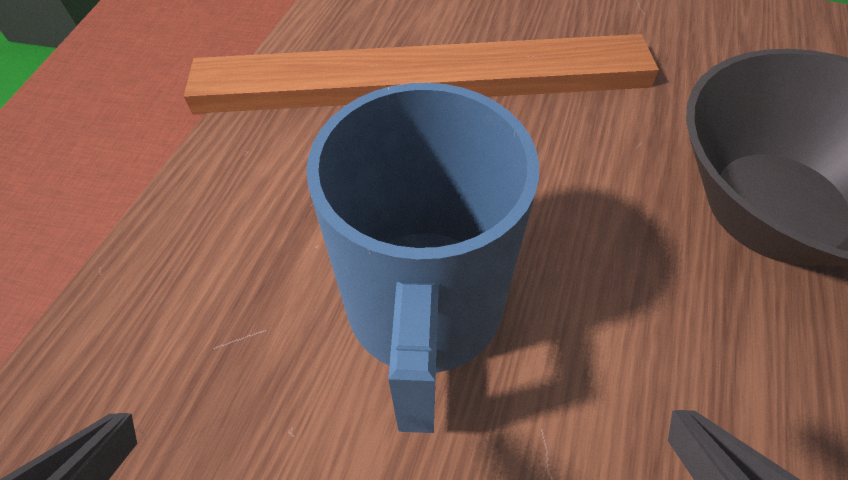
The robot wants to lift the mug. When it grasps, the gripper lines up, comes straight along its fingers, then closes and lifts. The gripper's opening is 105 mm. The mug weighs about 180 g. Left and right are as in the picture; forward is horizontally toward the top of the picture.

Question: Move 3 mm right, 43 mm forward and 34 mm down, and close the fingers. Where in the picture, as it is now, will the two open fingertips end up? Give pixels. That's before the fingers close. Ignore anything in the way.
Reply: (244, 306) and (599, 304)

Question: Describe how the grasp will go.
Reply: It's held firmly, and lifts cleanly.

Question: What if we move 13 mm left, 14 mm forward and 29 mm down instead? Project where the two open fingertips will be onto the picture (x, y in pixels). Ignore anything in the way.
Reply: (151, 402) and (560, 400)

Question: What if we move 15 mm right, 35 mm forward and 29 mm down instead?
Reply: (273, 326) and (650, 324)

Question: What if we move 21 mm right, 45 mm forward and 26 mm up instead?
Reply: (246, 168) and (767, 164)
